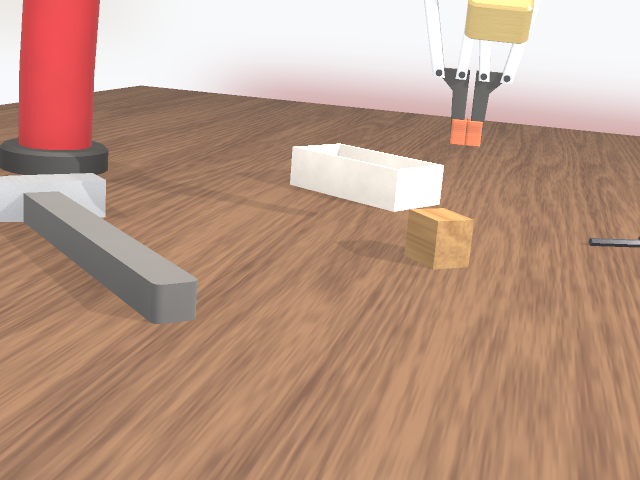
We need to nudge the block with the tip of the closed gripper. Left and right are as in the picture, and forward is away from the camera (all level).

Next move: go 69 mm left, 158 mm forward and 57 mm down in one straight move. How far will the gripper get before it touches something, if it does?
About 112 mm
